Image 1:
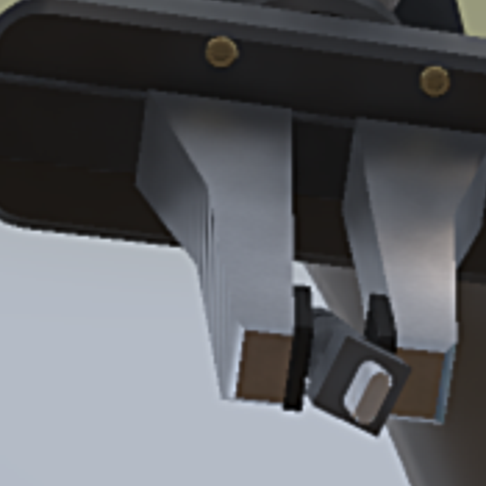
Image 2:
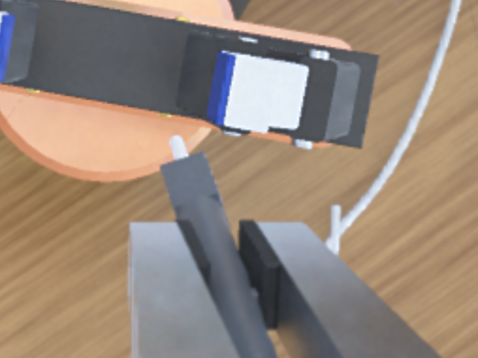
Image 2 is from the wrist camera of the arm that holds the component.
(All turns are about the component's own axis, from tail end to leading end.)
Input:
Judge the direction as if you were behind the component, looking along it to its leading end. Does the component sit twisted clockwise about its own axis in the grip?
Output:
No

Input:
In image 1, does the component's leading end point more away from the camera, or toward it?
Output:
Toward

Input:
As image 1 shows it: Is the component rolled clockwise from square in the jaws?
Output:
Yes

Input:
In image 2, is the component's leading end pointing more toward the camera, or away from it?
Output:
Away

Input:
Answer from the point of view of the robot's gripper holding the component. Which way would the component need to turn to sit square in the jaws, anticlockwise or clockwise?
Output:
Clockwise
